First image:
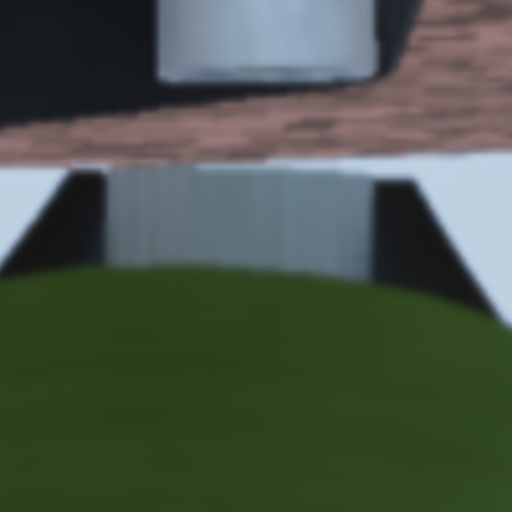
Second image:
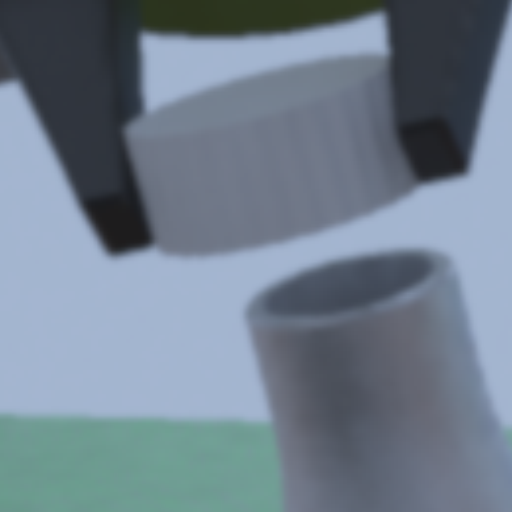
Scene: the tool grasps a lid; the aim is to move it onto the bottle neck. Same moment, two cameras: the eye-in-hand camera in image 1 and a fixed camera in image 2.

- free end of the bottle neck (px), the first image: (267, 77)
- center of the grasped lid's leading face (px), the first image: (240, 173)
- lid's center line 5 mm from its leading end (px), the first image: (239, 218)
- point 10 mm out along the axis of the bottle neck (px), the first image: (269, 172)
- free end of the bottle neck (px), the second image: (348, 285)
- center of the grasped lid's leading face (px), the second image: (290, 213)
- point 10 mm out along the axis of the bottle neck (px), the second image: (326, 196)
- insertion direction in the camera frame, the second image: [0.26, 0.95, 0.19]
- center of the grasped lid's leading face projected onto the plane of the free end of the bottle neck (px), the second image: (314, 304)
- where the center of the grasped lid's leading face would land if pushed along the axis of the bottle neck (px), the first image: (238, 80)

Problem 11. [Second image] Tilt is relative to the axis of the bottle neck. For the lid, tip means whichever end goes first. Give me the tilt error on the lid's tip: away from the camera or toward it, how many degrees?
Toward the camera, 4°

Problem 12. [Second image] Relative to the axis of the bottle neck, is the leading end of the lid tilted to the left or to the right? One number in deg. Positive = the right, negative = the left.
1

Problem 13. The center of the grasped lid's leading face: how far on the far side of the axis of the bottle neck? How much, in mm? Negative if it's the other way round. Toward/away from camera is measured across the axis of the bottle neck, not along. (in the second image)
-3.9

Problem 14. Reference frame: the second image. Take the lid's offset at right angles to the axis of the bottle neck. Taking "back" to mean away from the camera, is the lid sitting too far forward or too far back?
too far forward

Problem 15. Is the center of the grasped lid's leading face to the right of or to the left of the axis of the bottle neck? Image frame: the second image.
left

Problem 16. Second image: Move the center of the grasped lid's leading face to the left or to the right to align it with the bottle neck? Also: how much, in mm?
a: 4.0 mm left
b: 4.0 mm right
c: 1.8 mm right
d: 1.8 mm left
b
